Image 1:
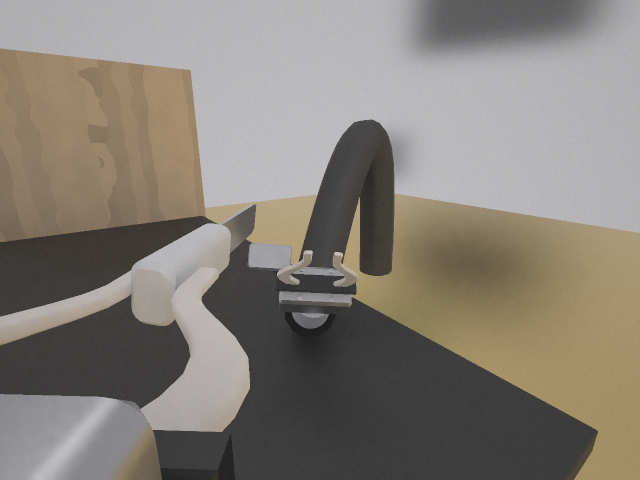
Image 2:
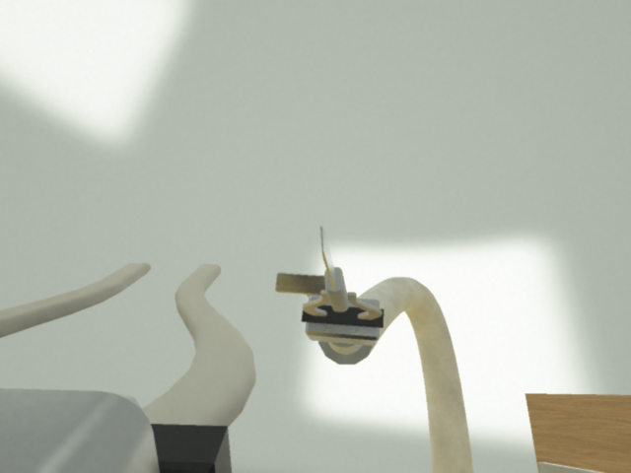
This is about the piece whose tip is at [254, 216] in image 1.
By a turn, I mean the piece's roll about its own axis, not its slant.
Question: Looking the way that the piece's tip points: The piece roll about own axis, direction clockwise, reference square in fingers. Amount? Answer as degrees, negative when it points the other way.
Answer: +8
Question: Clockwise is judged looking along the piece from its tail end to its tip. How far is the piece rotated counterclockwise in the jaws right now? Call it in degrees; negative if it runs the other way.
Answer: -8
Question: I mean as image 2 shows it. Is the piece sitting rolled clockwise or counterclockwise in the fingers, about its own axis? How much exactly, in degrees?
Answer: 8 degrees counterclockwise
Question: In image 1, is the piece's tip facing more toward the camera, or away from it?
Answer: Away
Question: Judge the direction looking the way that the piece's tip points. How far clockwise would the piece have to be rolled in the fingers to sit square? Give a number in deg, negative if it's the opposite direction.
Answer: -8
